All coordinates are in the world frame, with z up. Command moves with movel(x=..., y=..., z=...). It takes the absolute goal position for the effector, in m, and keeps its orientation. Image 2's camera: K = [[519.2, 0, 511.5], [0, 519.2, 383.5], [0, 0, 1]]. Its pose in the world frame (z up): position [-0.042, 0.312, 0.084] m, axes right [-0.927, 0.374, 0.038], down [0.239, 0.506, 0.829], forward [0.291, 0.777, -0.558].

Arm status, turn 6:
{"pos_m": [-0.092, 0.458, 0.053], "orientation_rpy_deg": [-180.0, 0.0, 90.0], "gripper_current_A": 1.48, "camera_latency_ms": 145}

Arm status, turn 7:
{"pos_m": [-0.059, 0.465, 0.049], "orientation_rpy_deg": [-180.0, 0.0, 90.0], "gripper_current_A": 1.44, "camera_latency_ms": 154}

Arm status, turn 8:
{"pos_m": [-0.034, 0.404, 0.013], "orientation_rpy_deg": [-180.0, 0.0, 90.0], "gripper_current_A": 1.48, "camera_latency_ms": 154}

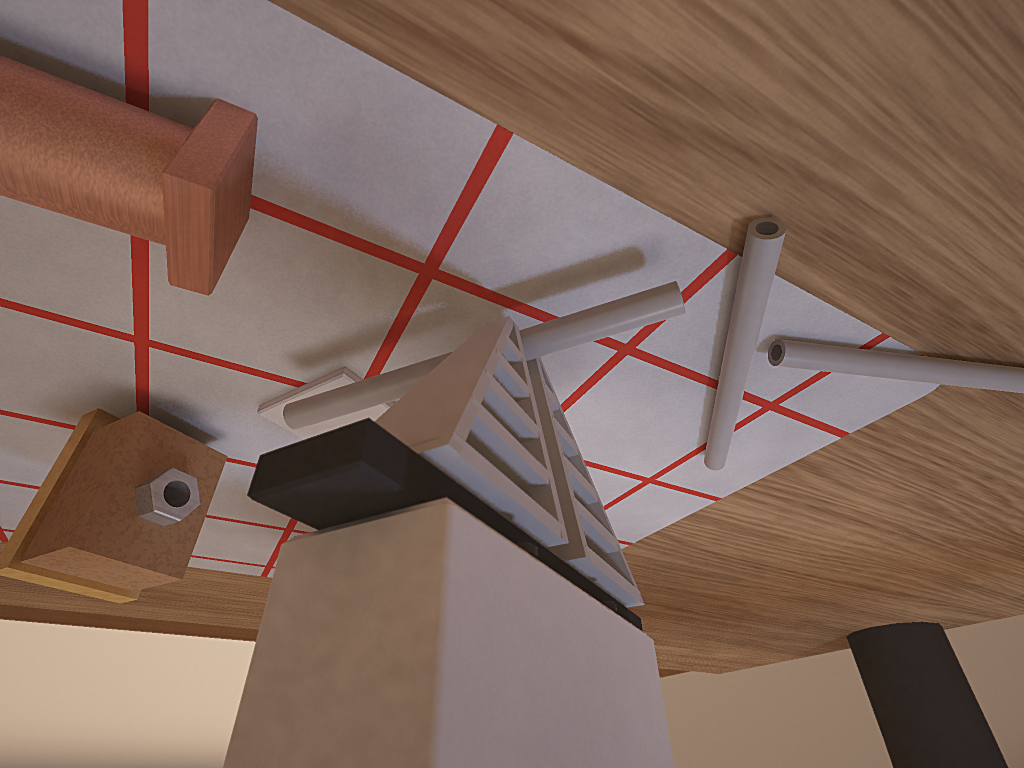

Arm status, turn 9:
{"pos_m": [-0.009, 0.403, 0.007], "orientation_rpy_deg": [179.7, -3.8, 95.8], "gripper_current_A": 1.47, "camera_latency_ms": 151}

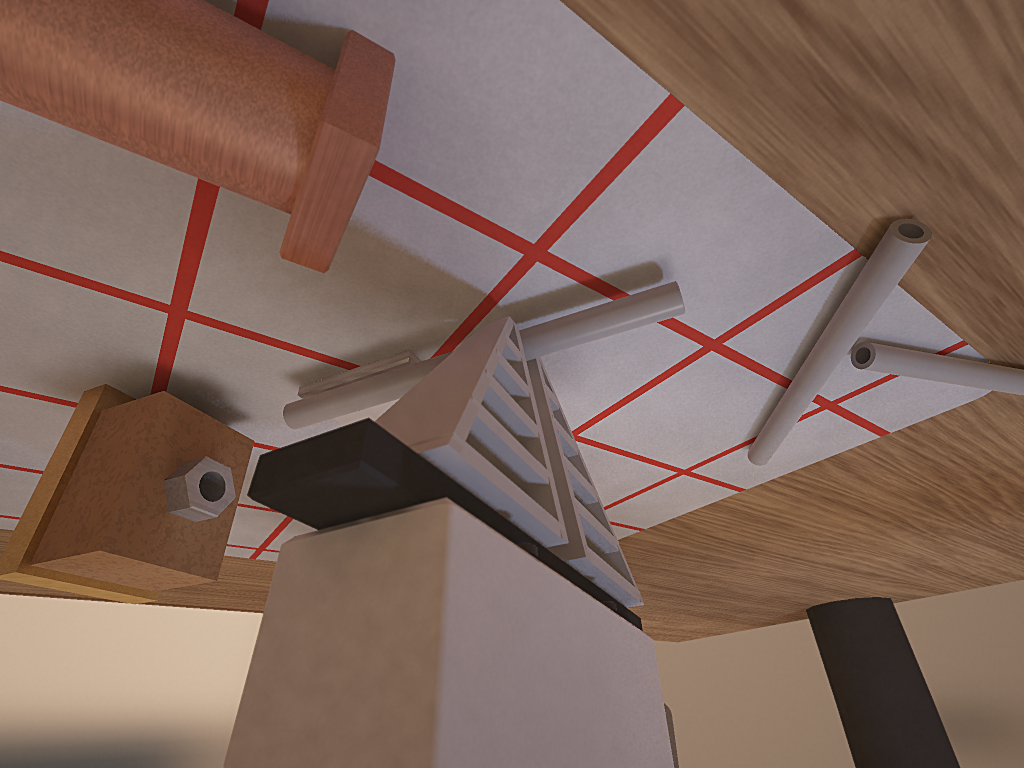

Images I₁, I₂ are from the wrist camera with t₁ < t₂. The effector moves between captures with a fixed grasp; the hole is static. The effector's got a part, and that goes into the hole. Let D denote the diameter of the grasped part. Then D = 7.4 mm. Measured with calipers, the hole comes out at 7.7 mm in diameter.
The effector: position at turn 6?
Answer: [-0.092, 0.458, 0.053]
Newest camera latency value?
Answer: 151 ms
